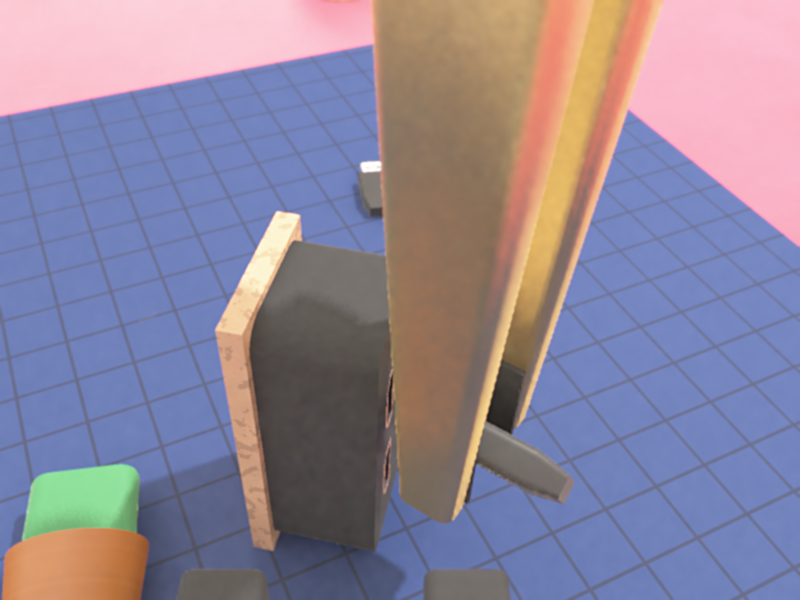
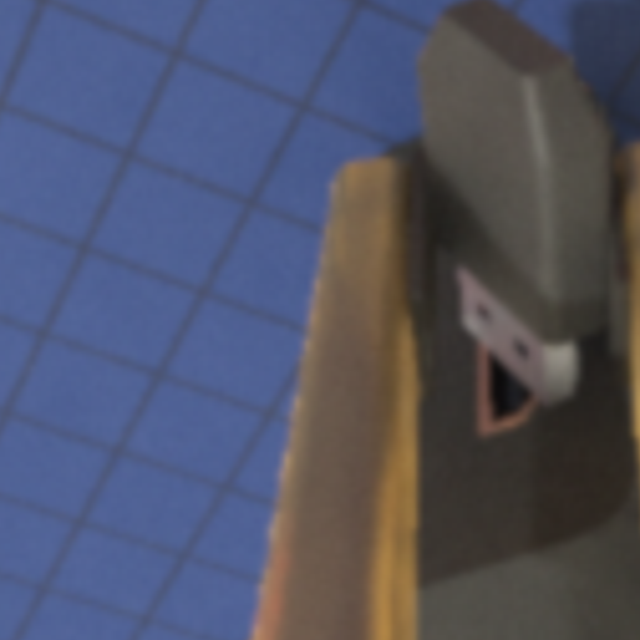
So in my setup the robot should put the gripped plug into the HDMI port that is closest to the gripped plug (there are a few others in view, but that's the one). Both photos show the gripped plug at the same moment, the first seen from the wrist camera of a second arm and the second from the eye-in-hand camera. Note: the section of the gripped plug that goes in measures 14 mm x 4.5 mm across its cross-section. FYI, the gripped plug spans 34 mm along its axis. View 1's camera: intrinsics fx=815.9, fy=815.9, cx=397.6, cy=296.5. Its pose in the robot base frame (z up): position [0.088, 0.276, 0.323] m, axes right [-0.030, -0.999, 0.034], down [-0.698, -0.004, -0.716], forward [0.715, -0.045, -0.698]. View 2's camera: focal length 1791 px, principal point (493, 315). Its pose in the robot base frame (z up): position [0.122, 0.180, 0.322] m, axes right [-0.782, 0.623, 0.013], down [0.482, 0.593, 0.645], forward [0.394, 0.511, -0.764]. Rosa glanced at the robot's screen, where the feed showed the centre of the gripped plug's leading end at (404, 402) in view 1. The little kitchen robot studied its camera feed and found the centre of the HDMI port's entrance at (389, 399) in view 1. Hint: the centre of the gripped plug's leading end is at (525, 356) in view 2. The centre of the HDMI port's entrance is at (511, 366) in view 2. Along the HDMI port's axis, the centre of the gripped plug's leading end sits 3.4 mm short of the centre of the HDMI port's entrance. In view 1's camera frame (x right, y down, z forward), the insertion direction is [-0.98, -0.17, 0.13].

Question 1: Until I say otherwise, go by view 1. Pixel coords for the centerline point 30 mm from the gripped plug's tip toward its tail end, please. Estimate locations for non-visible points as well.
(544, 478)
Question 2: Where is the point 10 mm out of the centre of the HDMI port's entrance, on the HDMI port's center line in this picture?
(439, 408)
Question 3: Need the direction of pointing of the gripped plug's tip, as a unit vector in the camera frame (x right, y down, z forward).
[-0.83, -0.40, 0.38]
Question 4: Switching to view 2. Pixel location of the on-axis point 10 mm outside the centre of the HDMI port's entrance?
(466, 292)
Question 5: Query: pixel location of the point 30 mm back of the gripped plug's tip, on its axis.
(507, 80)
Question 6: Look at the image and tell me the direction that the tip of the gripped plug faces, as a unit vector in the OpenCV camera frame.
[0.06, 0.76, 0.65]
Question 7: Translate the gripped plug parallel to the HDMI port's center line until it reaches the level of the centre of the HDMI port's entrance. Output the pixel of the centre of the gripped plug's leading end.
(540, 380)
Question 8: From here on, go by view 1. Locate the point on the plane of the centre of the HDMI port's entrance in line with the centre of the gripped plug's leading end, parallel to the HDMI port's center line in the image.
(387, 399)
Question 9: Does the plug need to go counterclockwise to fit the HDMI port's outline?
No
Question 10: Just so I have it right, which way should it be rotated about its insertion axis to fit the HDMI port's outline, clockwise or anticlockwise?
Clockwise
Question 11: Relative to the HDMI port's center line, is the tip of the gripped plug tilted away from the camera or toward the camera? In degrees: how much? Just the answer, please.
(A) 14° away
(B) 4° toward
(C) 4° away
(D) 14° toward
A
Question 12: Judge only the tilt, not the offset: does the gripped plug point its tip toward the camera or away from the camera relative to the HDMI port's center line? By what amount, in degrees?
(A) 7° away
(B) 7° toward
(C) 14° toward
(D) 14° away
D
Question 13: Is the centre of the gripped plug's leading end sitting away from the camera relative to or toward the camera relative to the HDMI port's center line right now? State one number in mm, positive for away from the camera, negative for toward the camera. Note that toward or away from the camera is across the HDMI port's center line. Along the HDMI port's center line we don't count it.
-4.5
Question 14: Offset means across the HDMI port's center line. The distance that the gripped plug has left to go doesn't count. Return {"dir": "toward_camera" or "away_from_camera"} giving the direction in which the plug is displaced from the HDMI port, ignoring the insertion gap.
{"dir": "toward_camera"}
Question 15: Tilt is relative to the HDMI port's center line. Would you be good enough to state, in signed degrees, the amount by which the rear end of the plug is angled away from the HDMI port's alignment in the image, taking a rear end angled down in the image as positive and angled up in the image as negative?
+16°
